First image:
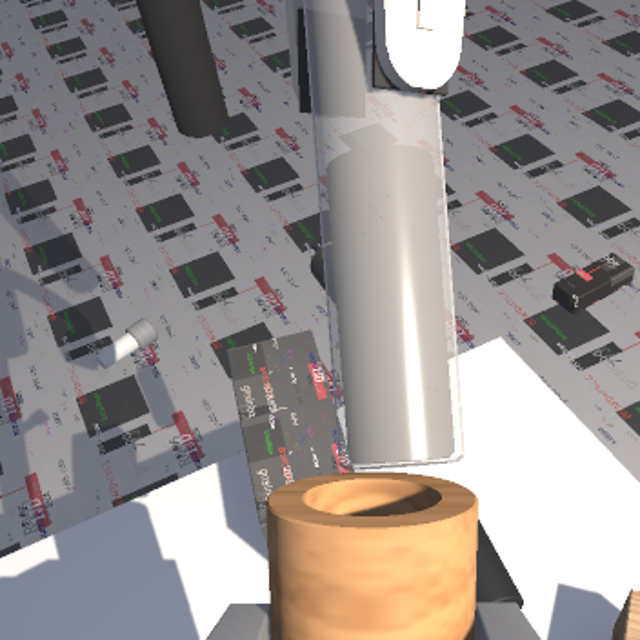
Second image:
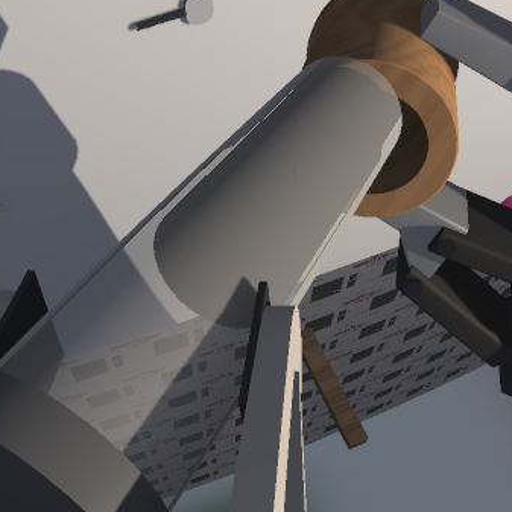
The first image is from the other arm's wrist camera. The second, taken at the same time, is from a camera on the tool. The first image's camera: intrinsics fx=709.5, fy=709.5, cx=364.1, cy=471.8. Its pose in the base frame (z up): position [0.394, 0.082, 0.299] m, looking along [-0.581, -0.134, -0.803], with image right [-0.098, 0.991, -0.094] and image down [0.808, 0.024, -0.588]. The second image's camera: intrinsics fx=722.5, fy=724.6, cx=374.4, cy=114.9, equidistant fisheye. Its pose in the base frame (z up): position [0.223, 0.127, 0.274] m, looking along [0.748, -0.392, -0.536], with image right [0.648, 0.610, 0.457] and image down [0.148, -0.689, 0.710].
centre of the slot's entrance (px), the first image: (371, 495)
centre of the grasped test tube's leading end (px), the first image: (402, 465)
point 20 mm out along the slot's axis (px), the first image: (371, 375)
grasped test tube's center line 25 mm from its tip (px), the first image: (391, 323)
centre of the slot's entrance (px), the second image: (368, 143)
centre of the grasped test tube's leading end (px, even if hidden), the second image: (345, 111)
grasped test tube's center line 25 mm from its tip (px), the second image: (295, 173)
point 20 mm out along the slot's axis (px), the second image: (359, 200)
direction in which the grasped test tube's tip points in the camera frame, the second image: [0.28, -0.39, 0.88]
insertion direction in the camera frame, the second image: [0.07, -0.45, 0.89]
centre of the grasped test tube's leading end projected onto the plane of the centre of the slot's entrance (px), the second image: (347, 103)
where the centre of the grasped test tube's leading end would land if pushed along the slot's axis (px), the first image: (402, 483)
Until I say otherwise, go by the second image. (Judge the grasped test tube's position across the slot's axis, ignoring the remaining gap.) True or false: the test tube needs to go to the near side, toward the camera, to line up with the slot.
False
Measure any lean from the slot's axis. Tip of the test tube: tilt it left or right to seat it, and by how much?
Left by 12.4°
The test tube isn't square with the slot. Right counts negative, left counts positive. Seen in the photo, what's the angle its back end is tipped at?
12.4°
